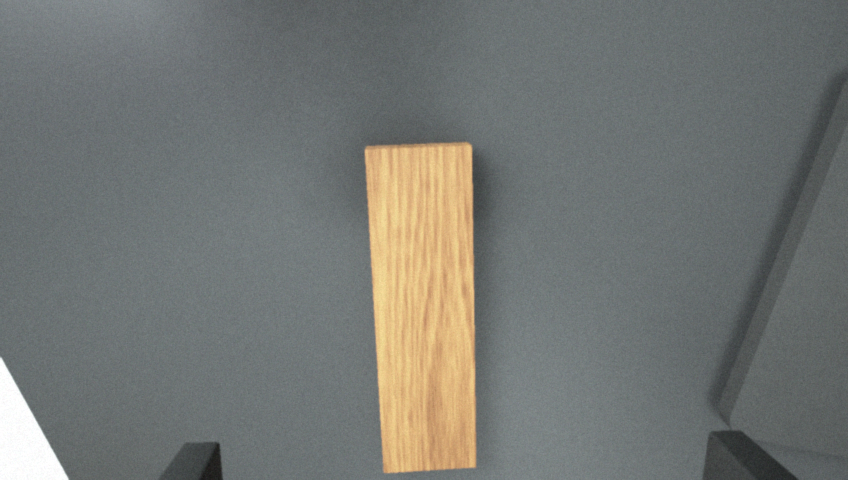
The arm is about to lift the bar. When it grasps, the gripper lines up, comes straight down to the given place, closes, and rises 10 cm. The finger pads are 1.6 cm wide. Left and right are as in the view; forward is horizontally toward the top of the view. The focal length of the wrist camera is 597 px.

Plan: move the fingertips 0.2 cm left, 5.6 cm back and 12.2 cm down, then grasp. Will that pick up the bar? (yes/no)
yes
